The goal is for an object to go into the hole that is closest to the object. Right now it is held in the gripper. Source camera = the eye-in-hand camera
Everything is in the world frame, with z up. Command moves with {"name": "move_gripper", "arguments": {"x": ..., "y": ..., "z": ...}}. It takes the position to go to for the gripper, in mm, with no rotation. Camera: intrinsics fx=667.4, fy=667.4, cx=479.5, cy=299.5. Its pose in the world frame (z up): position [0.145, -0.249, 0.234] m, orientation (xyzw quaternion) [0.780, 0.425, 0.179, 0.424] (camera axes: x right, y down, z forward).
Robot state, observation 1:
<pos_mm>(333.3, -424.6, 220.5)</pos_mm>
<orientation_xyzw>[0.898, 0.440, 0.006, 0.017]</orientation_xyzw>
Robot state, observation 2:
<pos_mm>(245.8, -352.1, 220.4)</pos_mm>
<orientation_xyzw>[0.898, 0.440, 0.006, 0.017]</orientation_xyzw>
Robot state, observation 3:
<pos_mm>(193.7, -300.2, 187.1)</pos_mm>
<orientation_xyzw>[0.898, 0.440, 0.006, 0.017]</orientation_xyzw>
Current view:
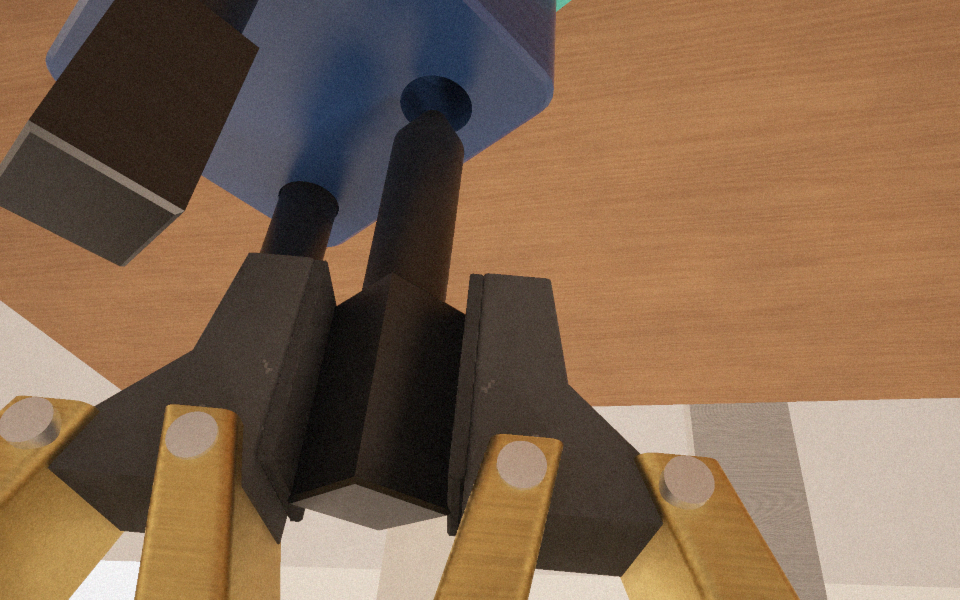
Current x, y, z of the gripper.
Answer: (193.7, -300.2, 187.1)
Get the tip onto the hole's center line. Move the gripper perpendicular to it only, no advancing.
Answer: {"name": "move_gripper", "arguments": {"x": 193.6, "y": -300.1, "z": 187.1}}
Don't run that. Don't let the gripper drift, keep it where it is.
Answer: {"name": "move_gripper", "arguments": {"x": 193.7, "y": -300.2, "z": 187.1}}
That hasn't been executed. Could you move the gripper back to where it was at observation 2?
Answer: {"name": "move_gripper", "arguments": {"x": 245.8, "y": -352.1, "z": 220.4}}
